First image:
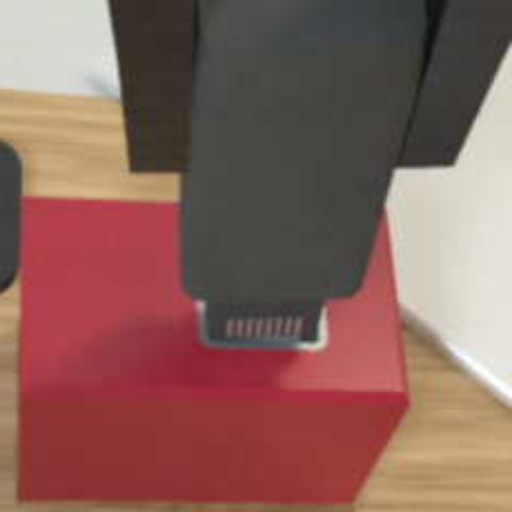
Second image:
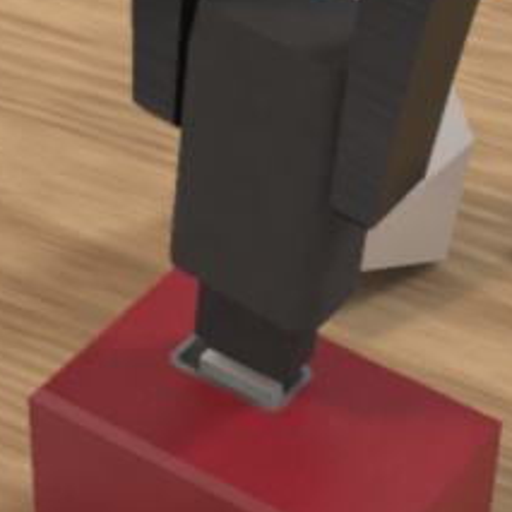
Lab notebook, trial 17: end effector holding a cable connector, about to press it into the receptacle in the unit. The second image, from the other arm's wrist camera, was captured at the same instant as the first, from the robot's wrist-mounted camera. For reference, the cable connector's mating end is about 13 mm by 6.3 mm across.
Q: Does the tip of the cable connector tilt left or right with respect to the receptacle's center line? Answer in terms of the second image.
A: left
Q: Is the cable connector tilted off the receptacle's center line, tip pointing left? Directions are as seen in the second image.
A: yes
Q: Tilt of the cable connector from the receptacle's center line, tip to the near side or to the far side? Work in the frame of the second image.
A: far side
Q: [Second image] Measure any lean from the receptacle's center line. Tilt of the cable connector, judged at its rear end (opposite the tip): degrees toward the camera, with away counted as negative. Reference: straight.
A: 3°
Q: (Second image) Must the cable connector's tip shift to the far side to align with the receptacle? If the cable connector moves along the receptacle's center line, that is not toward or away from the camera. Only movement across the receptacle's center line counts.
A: no
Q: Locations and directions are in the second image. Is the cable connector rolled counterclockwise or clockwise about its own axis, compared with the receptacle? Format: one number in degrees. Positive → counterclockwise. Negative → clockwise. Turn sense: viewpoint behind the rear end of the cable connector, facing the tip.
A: 0
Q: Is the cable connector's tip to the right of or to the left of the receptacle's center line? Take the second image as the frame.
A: right
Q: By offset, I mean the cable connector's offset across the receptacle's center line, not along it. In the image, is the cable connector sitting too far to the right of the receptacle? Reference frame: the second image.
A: Yes
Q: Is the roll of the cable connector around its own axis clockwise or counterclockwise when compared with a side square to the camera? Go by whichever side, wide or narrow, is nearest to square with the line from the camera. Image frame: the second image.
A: clockwise
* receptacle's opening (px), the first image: (261, 317)
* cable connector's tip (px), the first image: (260, 314)
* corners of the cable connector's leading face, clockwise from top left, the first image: (203, 292), (313, 290), (317, 336), (206, 338)
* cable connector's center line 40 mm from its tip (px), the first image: (298, 67)
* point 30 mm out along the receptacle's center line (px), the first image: (315, 151)
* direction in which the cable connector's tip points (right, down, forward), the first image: [-0.01, 0.39, 0.92]
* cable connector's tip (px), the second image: (253, 345)
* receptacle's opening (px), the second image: (240, 366)
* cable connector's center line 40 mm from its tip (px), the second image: (289, 75)
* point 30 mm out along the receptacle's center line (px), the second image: (246, 161)
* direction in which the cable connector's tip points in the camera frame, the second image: [-0.12, 0.71, 0.69]
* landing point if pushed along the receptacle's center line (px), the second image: (252, 362)
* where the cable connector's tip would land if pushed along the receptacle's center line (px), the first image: (256, 326)
